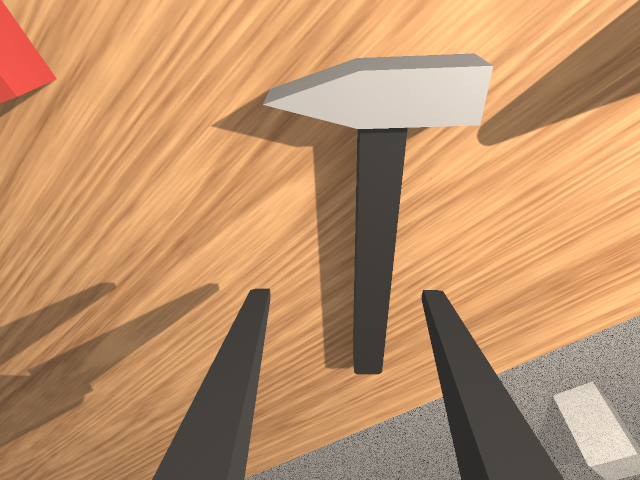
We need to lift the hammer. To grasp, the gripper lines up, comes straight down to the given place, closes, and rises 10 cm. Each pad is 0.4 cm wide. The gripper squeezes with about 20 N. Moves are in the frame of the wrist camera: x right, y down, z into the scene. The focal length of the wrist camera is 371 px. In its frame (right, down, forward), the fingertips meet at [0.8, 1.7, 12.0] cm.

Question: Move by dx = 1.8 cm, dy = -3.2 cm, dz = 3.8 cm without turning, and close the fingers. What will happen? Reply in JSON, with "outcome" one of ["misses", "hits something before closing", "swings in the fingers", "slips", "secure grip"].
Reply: {"outcome": "misses"}

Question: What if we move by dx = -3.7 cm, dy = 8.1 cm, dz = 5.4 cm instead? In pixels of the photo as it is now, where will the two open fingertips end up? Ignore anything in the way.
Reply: [207, 448] and [311, 449]

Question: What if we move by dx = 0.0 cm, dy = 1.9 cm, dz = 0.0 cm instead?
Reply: [270, 349] and [422, 351]

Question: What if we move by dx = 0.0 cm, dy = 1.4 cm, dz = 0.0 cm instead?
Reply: [270, 334] and [421, 335]
